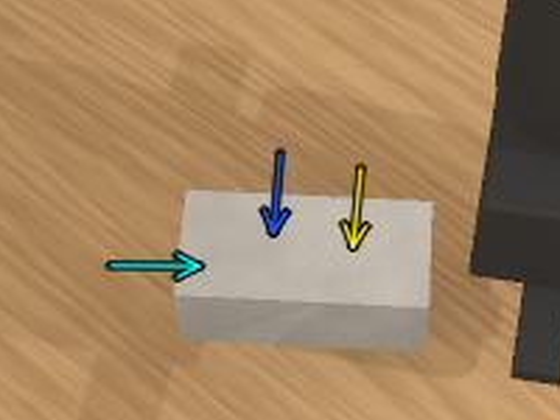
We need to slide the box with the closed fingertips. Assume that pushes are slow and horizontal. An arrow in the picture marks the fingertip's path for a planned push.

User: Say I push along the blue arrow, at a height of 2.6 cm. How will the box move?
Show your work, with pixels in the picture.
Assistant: The push goes from (280, 152) to (273, 233).
In the picture, it goes mostly down.
The center of mass is at (305, 271). Projected to the push's height, it's at (305, 255).
The push's line passes left of the center of mass.
Pushing down, left of the center of mass, turns it counterclockwise.
Answer: It slides, and turns counterclockwise by about 20° (seen from above).
